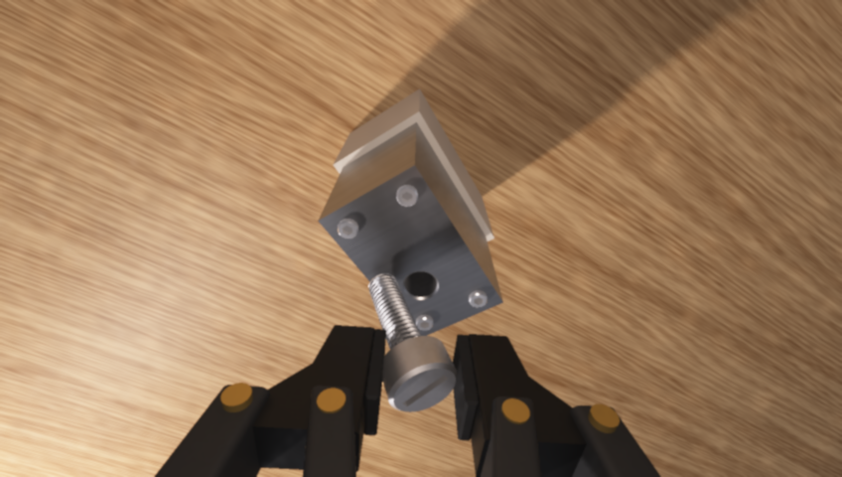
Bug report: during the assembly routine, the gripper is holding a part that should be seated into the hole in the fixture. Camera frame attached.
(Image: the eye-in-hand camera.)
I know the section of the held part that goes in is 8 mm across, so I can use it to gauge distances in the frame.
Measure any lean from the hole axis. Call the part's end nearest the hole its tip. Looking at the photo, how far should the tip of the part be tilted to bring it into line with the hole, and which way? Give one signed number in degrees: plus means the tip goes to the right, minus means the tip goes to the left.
20.0°
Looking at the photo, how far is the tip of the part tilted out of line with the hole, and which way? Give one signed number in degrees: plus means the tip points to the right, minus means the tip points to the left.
-20.0°
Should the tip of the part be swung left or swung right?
It should be swung right.
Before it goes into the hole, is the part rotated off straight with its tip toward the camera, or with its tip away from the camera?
It's rotated with its tip toward the camera.
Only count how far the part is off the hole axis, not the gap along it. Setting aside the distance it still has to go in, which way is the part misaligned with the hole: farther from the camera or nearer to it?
Nearer
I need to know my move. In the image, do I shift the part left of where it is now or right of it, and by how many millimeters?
Right of it, 10.7 mm
